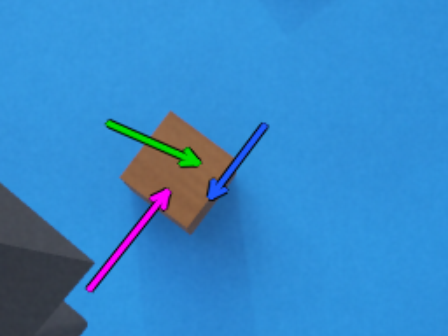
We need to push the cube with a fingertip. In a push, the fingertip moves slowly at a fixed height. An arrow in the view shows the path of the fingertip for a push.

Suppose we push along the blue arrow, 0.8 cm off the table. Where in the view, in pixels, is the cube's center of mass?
[181, 176]

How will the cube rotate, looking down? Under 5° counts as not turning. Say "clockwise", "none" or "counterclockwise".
clockwise
